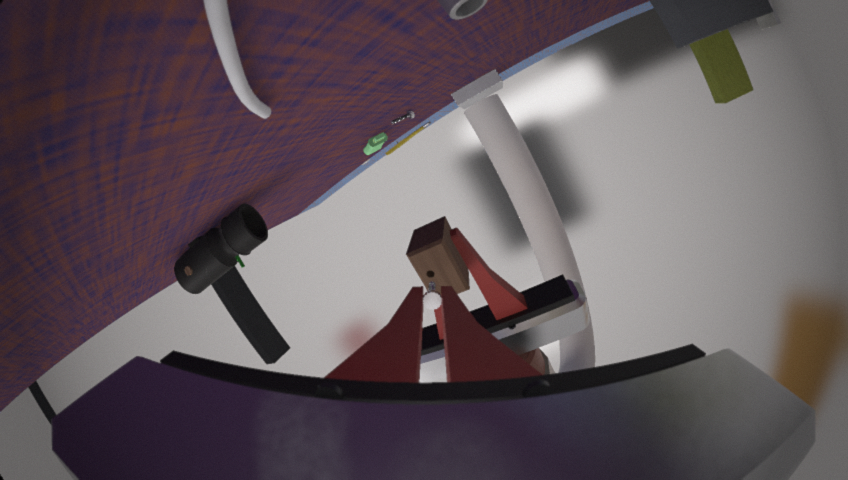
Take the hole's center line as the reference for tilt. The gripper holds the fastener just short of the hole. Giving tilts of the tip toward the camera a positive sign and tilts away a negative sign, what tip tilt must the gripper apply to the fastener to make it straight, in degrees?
+14°
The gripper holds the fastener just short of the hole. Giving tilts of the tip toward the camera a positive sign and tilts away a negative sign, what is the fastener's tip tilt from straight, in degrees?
-14°
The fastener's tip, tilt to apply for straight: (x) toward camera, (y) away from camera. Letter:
x
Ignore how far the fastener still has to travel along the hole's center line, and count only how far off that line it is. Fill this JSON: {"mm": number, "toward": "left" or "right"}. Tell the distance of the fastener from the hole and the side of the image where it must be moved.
{"mm": 1.4, "toward": "left"}
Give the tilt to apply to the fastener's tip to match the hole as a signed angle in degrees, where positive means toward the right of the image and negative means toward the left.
+3°
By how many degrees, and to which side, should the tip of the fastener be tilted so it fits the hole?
3° to the right
